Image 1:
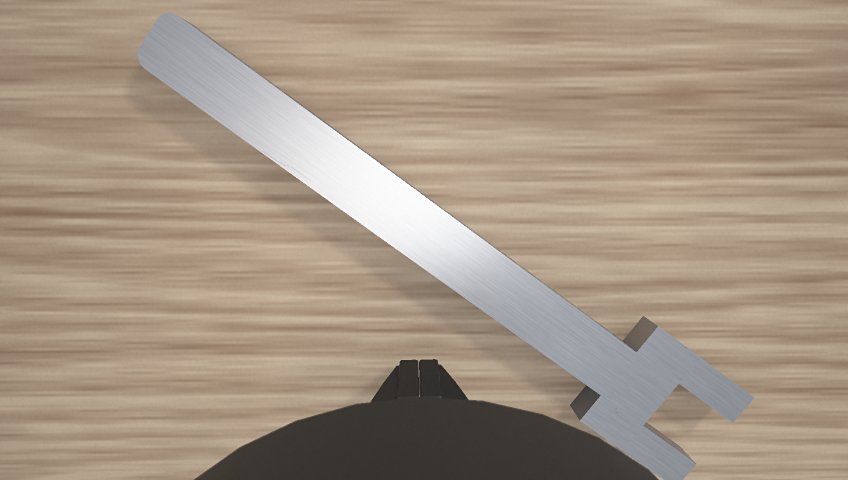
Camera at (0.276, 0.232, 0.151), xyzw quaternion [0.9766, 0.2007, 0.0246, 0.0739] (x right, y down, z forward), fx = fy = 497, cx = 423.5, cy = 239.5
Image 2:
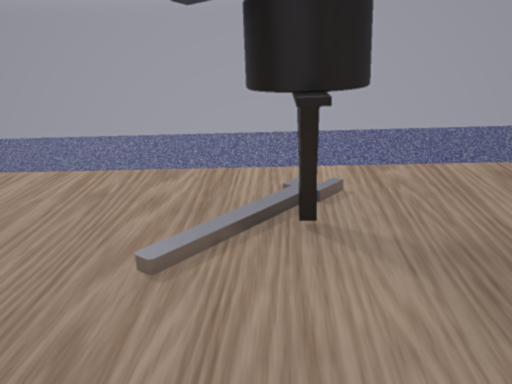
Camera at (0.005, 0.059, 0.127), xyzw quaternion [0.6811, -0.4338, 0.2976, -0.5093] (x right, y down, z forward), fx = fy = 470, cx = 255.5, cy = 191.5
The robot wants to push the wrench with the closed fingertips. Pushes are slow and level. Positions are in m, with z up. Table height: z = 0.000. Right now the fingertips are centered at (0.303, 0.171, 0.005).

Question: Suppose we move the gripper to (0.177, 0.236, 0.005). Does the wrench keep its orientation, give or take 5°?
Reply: Yes
